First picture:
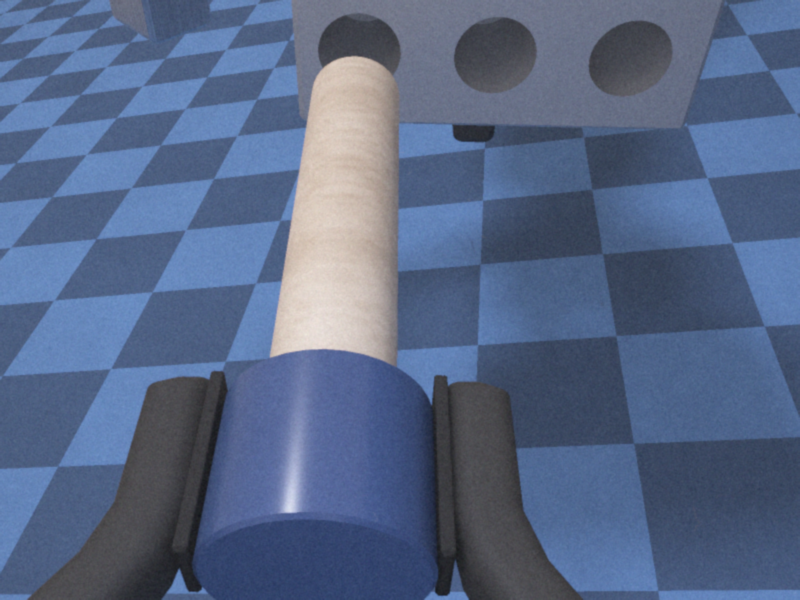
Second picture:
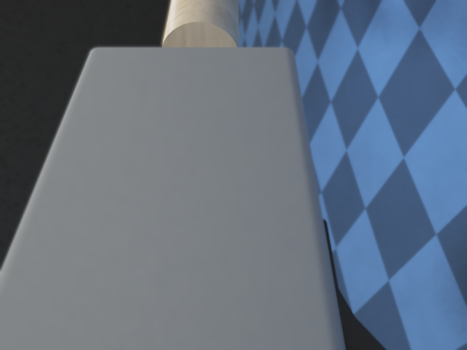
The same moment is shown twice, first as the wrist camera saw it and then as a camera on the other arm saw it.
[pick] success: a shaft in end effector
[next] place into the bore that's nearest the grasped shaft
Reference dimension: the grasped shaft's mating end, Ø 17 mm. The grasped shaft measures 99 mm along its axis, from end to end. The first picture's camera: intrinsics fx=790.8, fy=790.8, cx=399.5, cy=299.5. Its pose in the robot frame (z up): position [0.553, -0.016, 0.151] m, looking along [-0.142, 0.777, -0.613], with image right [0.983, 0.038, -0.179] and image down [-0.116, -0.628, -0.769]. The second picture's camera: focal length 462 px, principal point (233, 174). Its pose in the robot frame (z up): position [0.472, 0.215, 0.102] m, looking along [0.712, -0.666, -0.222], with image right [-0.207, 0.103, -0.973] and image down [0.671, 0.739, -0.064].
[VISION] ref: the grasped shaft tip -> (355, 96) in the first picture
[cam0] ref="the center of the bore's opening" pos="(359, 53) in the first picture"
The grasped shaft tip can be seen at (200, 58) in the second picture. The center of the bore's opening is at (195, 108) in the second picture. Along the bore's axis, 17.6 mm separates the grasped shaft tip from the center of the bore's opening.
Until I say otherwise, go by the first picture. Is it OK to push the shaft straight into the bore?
Yes. It's lined up and straight, so push it straight in.
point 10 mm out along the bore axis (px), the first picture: (357, 77)
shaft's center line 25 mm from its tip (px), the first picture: (349, 172)
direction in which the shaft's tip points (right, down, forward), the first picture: [0.00, -0.71, 0.71]
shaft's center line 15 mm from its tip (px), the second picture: (203, 24)
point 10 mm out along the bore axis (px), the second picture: (198, 78)
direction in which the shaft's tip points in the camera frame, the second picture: [0.00, 0.72, -0.70]
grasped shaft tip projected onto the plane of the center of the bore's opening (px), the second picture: (195, 108)
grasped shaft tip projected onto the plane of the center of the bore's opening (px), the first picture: (359, 53)
